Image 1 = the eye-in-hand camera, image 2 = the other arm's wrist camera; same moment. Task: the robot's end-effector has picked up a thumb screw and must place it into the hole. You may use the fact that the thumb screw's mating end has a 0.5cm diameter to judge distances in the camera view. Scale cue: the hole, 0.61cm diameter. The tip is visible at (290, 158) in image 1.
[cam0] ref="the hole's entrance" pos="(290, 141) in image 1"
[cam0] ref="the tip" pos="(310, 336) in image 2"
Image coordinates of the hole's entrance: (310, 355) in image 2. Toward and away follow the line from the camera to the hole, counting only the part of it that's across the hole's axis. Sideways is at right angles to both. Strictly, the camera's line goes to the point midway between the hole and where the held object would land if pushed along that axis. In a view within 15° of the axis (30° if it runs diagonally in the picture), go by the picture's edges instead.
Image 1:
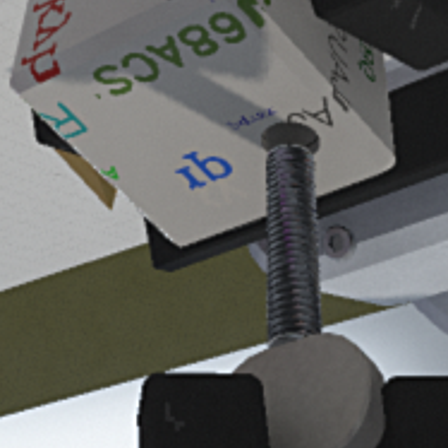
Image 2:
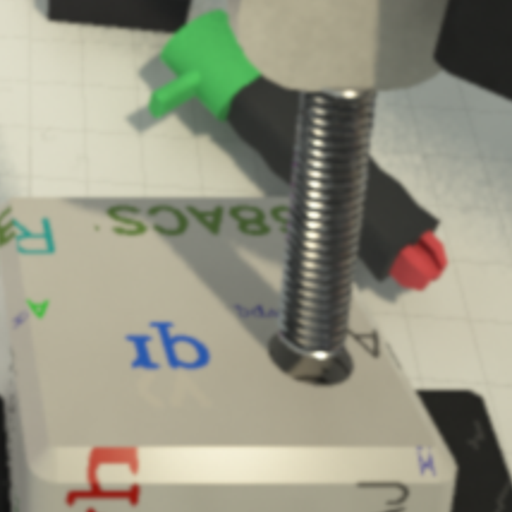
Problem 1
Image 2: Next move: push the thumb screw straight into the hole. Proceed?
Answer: Yes. It's lined up and straight, so guide it straight in.

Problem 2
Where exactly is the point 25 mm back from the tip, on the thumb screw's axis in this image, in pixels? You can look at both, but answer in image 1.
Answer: (296, 394)

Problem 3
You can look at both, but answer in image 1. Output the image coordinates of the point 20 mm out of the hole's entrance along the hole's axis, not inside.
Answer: (294, 317)

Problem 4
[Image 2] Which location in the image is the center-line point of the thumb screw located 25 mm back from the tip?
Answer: (346, 25)

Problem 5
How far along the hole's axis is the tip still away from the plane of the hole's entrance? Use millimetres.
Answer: 1.9 mm

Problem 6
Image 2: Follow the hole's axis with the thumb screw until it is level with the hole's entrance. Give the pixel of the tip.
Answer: (308, 358)

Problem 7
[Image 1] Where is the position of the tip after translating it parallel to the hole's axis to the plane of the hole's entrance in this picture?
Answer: (289, 143)
